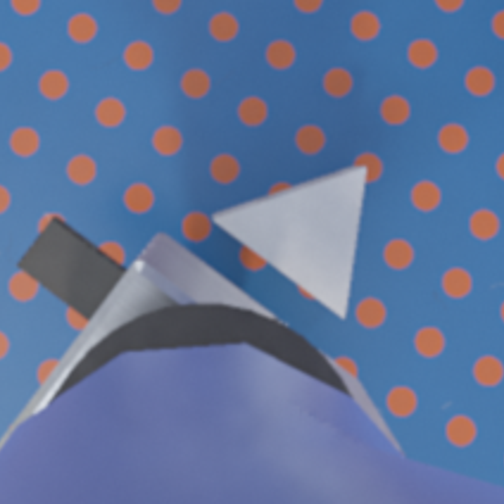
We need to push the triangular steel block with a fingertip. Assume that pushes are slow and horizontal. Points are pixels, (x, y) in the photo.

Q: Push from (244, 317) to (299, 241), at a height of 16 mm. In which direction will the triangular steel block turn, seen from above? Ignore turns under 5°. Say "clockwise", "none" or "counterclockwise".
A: none
